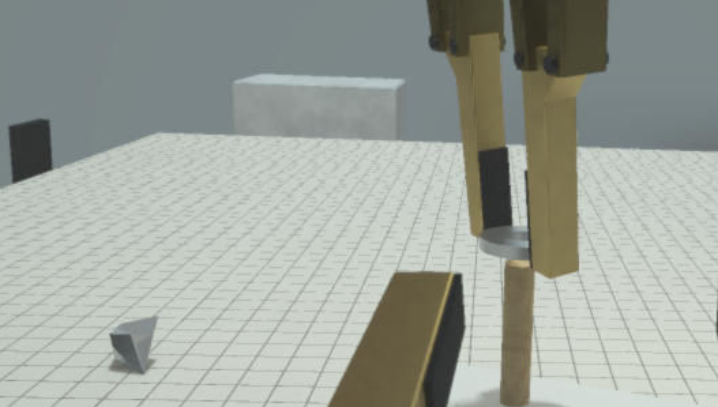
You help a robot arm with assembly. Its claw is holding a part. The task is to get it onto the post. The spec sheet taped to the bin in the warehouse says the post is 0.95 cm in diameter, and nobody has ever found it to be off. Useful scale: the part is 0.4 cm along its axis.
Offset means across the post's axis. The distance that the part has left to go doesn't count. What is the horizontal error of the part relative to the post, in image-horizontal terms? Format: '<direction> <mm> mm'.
right 1.0 mm
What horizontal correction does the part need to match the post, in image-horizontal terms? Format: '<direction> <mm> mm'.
left 1.0 mm
